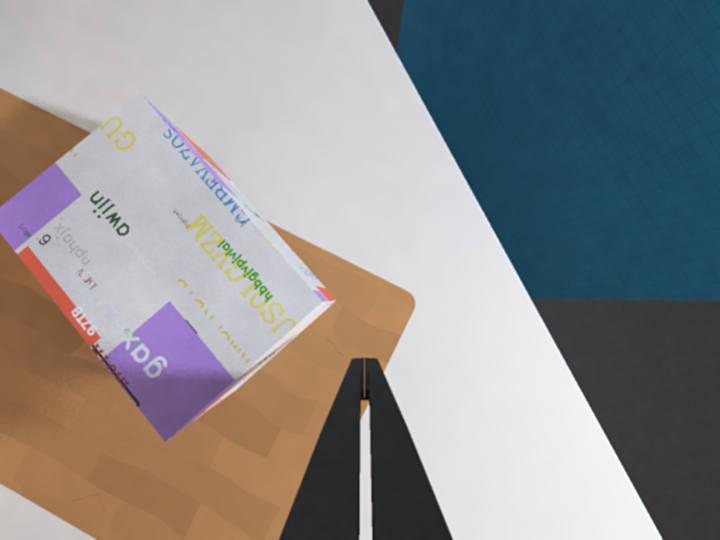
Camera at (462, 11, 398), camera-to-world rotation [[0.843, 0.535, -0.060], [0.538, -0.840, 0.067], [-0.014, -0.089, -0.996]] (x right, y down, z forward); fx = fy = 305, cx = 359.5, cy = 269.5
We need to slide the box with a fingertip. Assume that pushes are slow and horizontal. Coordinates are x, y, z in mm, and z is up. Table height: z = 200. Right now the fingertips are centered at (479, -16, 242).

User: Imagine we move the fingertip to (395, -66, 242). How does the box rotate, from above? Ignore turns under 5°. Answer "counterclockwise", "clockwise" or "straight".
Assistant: clockwise

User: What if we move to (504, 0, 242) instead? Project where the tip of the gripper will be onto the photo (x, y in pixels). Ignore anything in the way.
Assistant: (424, 361)

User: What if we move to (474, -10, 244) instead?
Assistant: (363, 345)

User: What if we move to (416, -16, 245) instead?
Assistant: (259, 294)

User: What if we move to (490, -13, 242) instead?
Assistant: (386, 367)

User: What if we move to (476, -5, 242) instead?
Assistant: (371, 339)
